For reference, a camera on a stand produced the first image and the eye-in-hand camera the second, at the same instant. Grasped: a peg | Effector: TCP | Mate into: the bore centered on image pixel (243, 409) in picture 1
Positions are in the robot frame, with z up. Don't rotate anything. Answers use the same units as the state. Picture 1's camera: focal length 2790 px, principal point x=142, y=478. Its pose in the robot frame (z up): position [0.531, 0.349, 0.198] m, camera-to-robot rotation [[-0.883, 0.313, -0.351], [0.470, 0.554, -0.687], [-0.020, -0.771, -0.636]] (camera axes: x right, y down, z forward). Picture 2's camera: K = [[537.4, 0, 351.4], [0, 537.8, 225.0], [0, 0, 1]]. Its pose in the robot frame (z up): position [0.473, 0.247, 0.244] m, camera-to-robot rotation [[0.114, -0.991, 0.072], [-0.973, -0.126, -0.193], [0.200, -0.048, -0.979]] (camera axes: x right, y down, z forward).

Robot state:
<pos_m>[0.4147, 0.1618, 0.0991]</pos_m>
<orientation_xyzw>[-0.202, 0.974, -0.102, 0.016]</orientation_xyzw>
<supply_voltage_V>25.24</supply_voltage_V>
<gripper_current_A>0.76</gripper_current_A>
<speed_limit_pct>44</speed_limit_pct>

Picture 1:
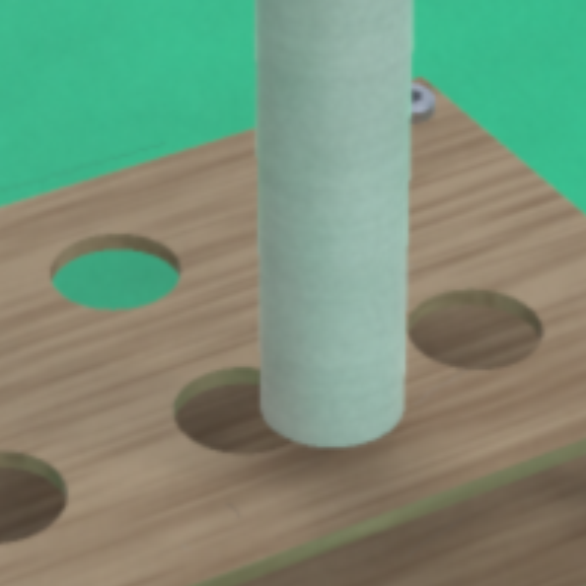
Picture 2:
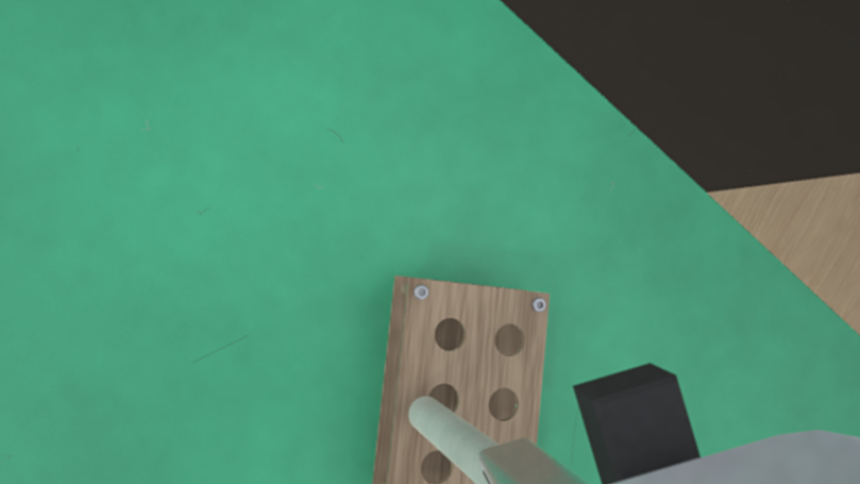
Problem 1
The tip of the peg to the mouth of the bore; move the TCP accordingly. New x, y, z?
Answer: [0.4190, 0.1516, 0.0932]

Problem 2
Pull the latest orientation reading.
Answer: [-0.202, 0.974, -0.102, 0.016]
